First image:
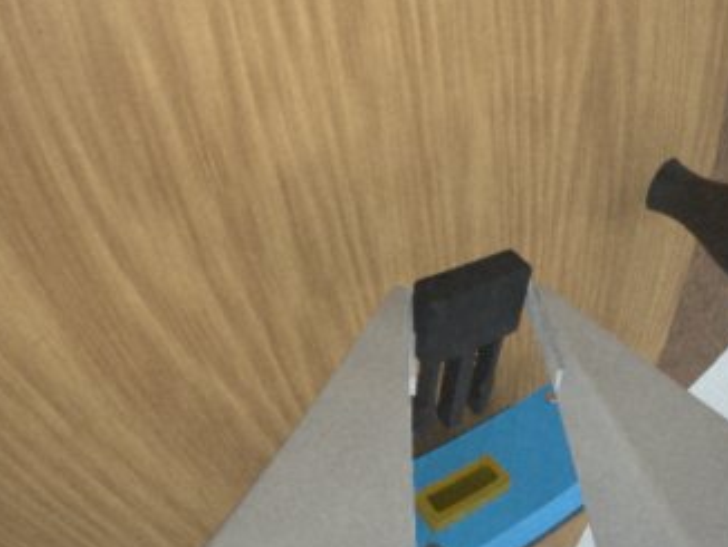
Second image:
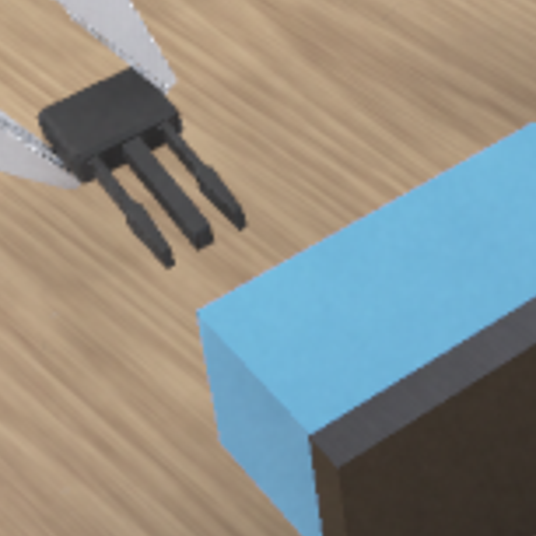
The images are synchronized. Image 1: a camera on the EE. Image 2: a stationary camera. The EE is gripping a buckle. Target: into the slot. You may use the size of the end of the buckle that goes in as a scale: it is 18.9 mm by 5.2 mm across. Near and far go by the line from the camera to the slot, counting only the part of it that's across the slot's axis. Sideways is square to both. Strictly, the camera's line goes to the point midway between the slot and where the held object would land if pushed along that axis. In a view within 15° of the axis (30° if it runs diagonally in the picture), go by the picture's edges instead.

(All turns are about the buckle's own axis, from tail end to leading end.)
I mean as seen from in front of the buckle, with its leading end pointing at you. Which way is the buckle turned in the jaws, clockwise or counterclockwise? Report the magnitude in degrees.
Clockwise, 28 degrees
